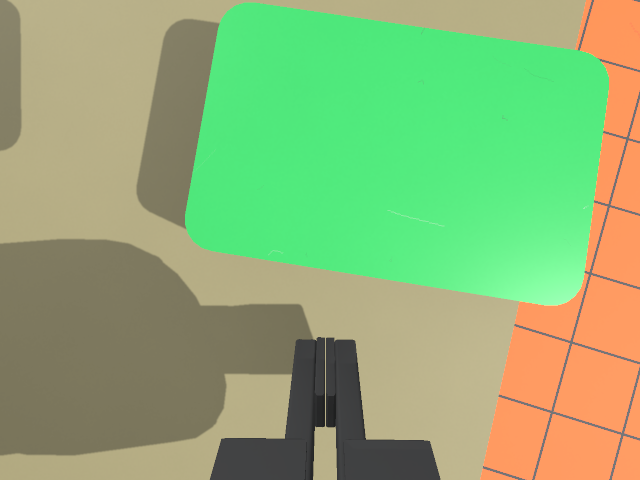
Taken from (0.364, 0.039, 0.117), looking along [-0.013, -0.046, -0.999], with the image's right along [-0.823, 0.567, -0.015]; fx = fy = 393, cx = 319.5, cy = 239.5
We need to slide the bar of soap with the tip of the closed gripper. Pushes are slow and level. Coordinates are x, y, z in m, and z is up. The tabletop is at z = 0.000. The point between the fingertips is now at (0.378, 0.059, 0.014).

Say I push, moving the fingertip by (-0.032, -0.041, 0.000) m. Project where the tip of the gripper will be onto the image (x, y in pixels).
(335, 154)

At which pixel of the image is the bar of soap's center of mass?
(387, 164)

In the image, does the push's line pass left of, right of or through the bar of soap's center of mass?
Left of it

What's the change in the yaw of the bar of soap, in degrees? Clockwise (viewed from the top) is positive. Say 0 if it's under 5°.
18
